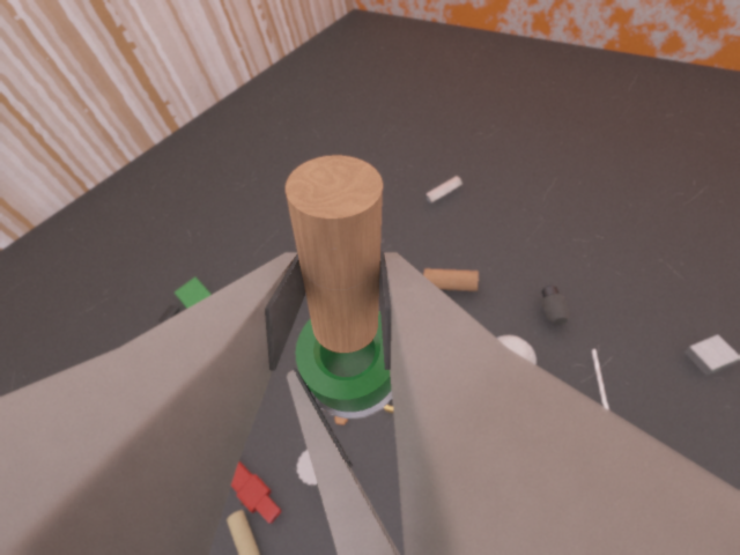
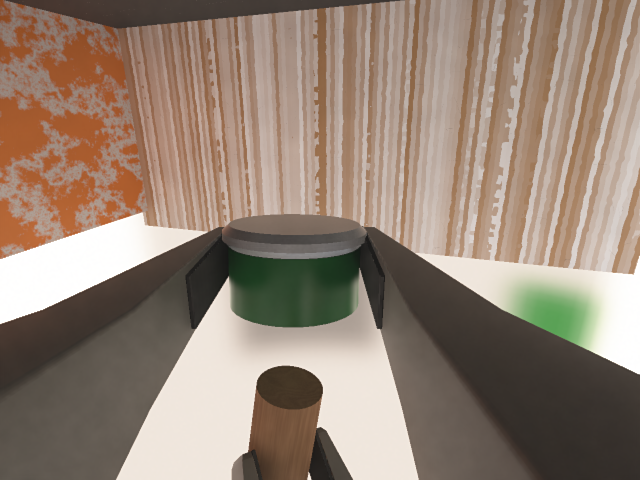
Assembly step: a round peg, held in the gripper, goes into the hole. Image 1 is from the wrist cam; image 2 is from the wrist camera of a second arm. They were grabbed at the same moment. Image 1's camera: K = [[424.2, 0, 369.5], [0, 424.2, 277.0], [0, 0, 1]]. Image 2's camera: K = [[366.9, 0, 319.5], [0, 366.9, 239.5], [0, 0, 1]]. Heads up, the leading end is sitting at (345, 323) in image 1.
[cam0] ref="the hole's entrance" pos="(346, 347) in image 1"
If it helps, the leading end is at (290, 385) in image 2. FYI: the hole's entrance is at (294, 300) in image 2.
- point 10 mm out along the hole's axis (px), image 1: (343, 337)
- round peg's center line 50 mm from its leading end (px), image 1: (335, 205)
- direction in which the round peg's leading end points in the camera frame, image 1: [0.00, 0.62, 0.78]
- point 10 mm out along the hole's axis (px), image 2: (294, 330)
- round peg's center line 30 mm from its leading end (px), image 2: (278, 462)
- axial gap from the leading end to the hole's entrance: 26.7 mm
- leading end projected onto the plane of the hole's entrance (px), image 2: (290, 304)
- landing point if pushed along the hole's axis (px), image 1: (354, 354)
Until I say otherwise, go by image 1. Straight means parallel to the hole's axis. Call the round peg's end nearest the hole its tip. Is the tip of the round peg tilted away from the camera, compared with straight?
No
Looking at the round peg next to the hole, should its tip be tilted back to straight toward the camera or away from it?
Its tip should be tilted back away from the camera.
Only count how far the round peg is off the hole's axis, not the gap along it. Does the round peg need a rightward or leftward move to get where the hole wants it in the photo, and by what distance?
Leftward, 2.1 mm
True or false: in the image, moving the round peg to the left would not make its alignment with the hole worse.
True
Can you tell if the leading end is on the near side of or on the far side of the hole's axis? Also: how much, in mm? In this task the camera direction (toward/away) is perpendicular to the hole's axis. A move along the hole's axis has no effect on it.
near side, 3.5 mm
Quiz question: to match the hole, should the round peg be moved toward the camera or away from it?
Away from it
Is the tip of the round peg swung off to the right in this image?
No.
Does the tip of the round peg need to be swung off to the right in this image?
Yes.
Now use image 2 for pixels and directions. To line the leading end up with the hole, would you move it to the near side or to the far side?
far side
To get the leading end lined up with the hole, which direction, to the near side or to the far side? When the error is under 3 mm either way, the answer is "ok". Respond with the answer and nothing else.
far side
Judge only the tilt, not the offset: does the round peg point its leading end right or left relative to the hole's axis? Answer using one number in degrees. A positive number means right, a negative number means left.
+7
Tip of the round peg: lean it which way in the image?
Left
